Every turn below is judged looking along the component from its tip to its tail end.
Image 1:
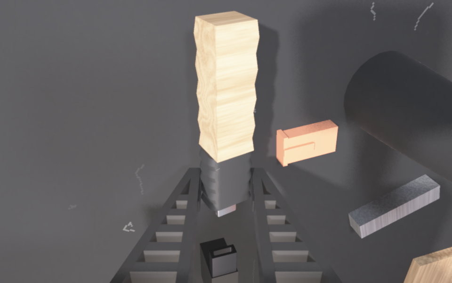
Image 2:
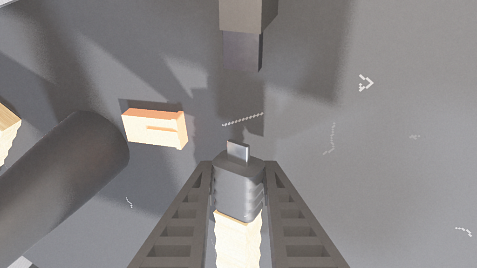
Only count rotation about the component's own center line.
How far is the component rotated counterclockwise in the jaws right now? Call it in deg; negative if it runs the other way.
-30
